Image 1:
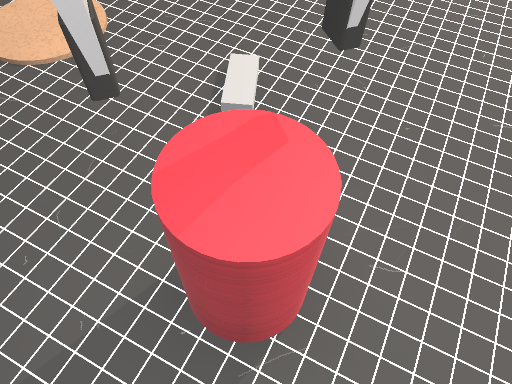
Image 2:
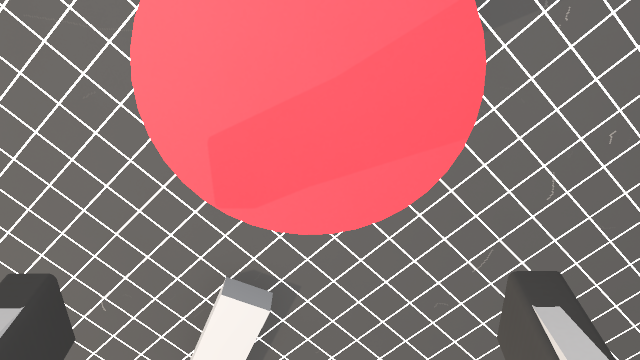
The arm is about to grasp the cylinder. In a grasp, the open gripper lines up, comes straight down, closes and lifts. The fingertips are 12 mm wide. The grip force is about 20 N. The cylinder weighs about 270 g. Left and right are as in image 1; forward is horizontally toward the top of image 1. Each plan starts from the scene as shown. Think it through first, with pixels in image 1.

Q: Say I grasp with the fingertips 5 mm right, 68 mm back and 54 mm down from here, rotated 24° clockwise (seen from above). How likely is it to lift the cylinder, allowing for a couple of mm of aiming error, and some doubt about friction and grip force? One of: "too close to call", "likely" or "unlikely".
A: Open fingertips: [137, 304] and [346, 324]
Their height above the table: 63 mm
Way in: clear.
The fingers overlap it by 31 mm from their tips.
They meet a corner or a slope.
That's too steep for friction to hold.
Answer: unlikely

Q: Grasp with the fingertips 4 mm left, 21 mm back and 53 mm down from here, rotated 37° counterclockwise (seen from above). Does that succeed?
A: Open fingertips: [162, 269] and [270, 147]
Their height above the table: 63 mm
Way in: clear.
The fingers overlap it by 30 mm from their tips.
Width at the pads: 61 mm
Once gripped, the pads press on it about 15° from head-on.
Weight: about 270 g
Center of mass: [246, 240], 14 mm horizontally from the middle of where it's gripped
The pads can hold that.
Answer: Yes
